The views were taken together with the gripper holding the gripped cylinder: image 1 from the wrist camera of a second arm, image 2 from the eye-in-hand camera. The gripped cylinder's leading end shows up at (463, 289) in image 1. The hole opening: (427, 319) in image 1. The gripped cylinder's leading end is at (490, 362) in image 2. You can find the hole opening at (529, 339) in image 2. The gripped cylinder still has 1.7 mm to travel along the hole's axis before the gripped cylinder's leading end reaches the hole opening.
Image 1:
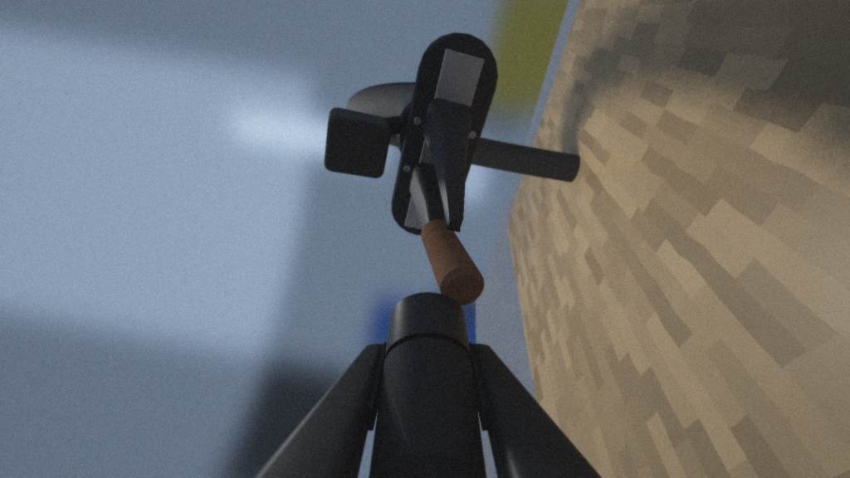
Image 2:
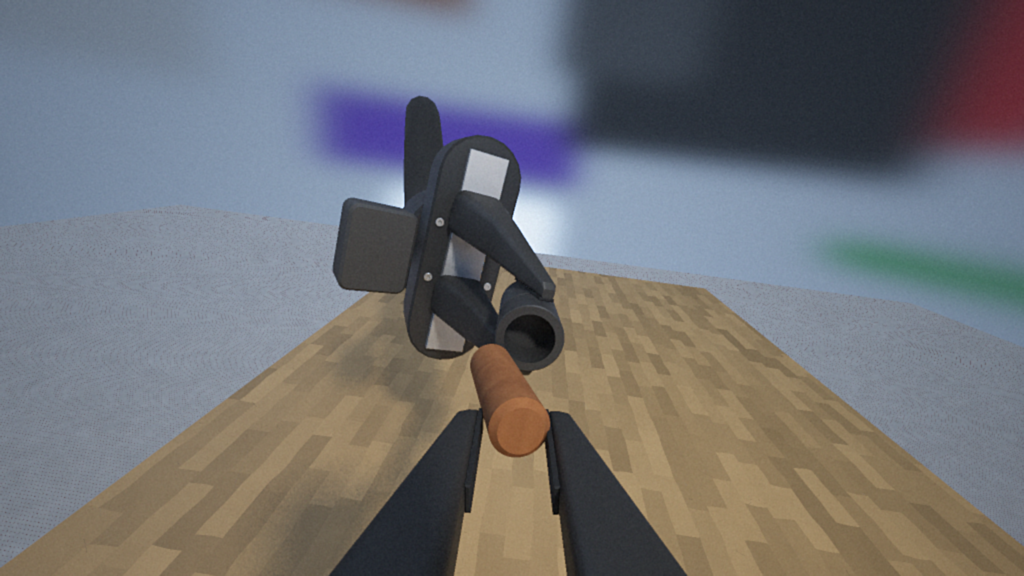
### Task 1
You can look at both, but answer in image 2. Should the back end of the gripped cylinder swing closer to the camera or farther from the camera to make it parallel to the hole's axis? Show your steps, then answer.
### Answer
Tip at (490, 362)
30 mm back along its center line: (507, 400)
If it were straight, that would be at (481, 413)
The difference has a component of 12.6 px closer to the camera
At about 3.74 px/mm, that's 12.6 / 3.74 = 3.4 mm
Its back end leans asin(3.4 / 30) = 7° that way, so its tip points farther from the camera
Answer: Farther

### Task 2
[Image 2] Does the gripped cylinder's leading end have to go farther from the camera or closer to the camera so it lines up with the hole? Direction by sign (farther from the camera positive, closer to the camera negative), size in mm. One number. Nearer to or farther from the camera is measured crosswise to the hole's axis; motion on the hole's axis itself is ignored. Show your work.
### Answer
Image 2: tip at (490, 362), hole at (529, 339)
Image 1: tip at (463, 289), hole at (427, 319)
Let g be the gap along the axis, d the offset away from image 2's camera, and s the offset to the right in image 2
s ≈ -12.2 mm
In image 2 it looks 6.5 mm out along the axis: 0.35 g + 0.93 d + 0.13 s = 6.5
In image 1 it looks 8.3 mm out along the axis: 0.73 g - 0.14 d - 0.67 s = 8.3
Solving: g = 1.7 mm, d = 8.0 mm
Answer: -8.0

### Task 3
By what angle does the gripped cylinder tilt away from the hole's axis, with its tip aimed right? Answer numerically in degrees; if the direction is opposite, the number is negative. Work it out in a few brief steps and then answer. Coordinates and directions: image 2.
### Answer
Tip at (490, 362)
30 mm back along its center line: (507, 400)
If it were straight, that would be at (481, 413)
The difference has a component of 25.0 px right
At about 4.11 px/mm, that's 25.0 / 4.11 = 6.1 mm
Its back end leans asin(6.1 / 30) = 12° that way, so its tip points left
Answer: -12

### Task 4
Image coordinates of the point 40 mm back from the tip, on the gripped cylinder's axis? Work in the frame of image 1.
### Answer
(438, 237)

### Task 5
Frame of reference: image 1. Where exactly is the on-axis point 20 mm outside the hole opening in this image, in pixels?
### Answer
(427, 276)

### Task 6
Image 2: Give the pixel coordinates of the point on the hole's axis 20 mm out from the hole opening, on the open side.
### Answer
(532, 365)

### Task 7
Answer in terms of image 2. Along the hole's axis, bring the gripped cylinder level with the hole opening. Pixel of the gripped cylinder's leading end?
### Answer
(490, 360)

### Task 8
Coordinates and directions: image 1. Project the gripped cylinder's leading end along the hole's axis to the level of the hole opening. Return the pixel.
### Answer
(464, 293)
